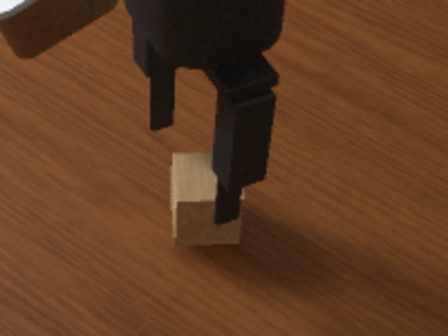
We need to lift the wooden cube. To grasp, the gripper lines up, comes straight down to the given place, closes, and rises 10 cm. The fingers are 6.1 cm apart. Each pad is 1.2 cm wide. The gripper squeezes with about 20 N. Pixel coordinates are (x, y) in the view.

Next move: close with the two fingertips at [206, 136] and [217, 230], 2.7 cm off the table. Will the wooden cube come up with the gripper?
Yes.
